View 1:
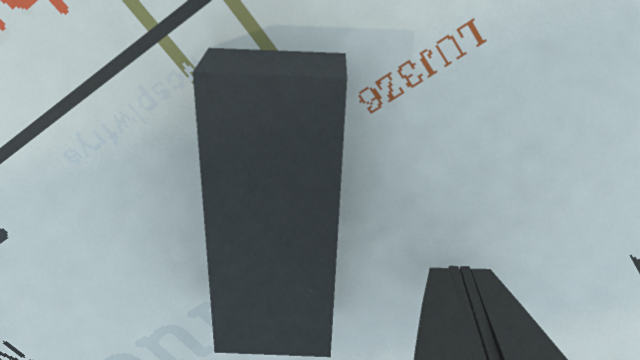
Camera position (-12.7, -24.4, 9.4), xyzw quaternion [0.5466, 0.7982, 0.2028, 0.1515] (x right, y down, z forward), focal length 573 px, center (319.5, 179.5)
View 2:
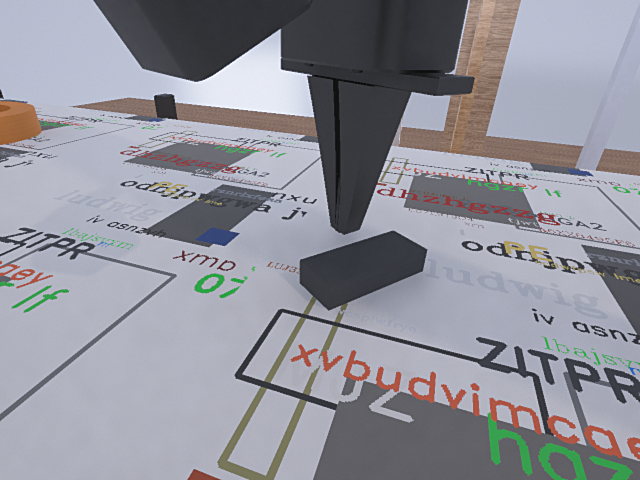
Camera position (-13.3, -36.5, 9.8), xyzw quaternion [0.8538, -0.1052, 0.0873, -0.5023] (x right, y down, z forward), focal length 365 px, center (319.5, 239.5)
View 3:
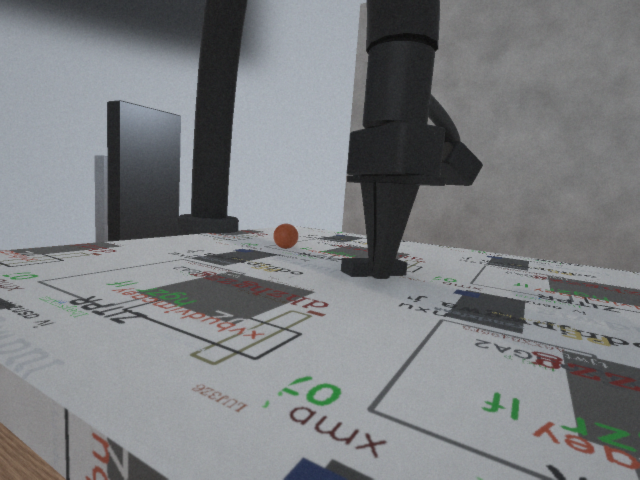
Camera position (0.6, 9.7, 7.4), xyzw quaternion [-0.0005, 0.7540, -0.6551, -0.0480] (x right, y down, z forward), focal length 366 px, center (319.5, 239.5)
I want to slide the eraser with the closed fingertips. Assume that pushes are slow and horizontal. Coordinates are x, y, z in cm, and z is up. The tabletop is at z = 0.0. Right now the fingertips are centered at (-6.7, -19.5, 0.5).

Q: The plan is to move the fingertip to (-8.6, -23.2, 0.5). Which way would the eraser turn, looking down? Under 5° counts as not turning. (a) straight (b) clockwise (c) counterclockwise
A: c

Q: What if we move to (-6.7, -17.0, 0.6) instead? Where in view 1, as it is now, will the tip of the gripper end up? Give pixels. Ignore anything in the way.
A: (565, 326)

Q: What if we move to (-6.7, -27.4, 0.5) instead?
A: (48, 156)
